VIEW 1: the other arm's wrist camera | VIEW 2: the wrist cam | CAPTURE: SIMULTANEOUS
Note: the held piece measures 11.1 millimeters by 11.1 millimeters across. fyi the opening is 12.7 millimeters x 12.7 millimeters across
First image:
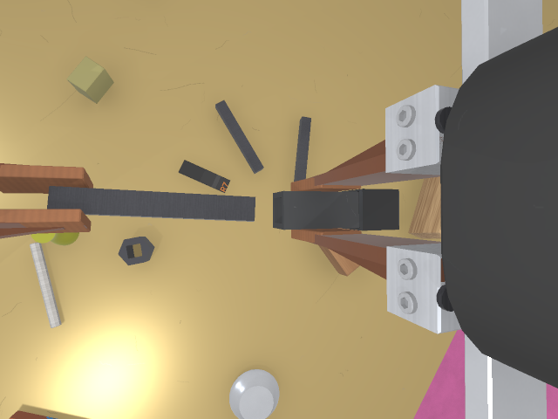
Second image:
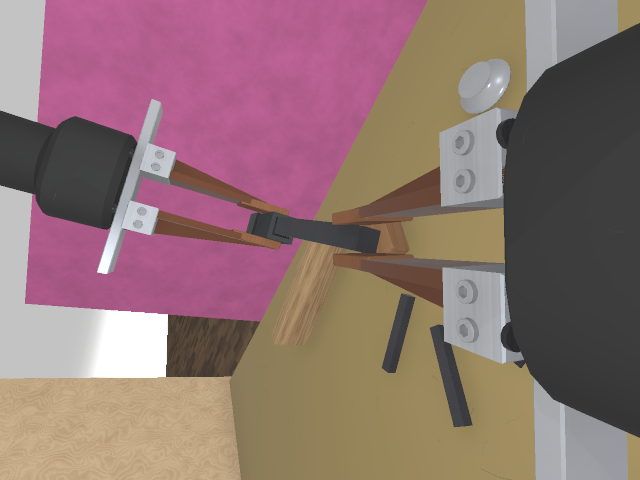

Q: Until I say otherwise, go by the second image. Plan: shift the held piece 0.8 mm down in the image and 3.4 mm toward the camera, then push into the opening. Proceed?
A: No. That move goes the wrong way. Tilt the held piece's rear end 6° up in the image and 7° toward the camera, pivoting on its leading end. Twist it 4° clockwise, as seen from its rear end. Move the held piece 0.8 mm down in the image and 3.4 mm away from the camera. Then guide it straight in.

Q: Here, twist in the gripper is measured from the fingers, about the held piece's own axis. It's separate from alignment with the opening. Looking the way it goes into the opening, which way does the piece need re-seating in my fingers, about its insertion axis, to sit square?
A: Counterclockwise

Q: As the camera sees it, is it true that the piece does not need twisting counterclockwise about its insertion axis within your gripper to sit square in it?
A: No
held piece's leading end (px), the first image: [254, 209]
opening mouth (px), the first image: [277, 210]
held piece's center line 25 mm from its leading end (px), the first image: [200, 207]
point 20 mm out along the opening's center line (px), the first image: [238, 210]
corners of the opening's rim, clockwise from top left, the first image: [274, 198], [281, 197], [281, 223], [274, 222]
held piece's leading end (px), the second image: [283, 226]
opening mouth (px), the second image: [282, 228]
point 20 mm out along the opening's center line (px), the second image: [292, 227]
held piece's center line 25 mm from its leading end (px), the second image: [302, 229]
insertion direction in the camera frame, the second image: [-0.41, -0.01, 0.91]
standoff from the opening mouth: 12.9 mm
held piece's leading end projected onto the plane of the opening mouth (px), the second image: [278, 227]
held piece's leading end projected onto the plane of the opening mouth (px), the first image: [280, 209]

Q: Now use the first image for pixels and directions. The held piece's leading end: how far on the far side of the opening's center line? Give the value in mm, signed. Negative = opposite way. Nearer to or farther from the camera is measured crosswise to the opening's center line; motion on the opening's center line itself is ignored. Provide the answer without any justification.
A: -3.4
